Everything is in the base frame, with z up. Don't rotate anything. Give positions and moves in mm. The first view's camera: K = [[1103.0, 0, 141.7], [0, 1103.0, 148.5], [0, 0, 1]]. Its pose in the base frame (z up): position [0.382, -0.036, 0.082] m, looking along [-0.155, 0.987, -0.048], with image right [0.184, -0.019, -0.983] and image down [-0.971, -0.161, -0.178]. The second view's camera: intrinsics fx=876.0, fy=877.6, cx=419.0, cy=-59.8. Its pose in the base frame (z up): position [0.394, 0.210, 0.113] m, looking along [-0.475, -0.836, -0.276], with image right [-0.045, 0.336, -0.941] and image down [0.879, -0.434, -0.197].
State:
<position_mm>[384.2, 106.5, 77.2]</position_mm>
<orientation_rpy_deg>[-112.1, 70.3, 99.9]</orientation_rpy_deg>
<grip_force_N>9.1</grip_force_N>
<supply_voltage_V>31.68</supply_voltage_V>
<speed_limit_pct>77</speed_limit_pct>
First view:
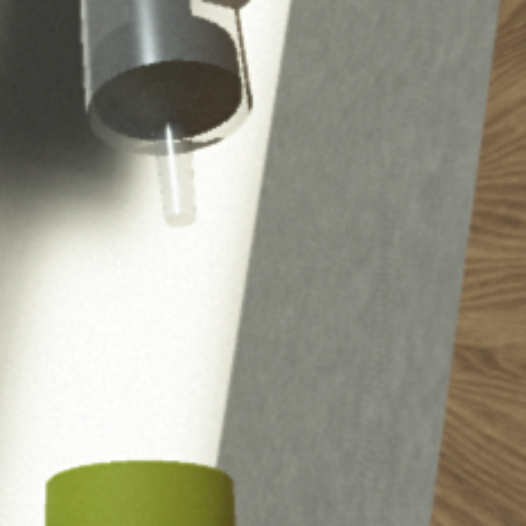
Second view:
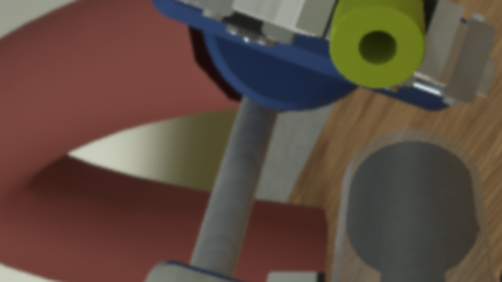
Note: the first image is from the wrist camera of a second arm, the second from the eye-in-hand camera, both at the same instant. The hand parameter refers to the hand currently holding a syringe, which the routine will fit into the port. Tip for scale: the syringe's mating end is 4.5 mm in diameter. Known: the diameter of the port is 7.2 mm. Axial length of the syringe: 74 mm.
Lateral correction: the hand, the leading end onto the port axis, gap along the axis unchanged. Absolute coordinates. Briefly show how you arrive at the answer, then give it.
Now at [384.2, 106.5, 77.2]
Move by [0.6, -1.9, 5.2]
x: 384.2 + 0.6 = 384.8
y: 106.5 - 1.9 = 104.6
z: 77.2 + 5.2 = 82.4
Final answer: [384.8, 104.6, 82.4]
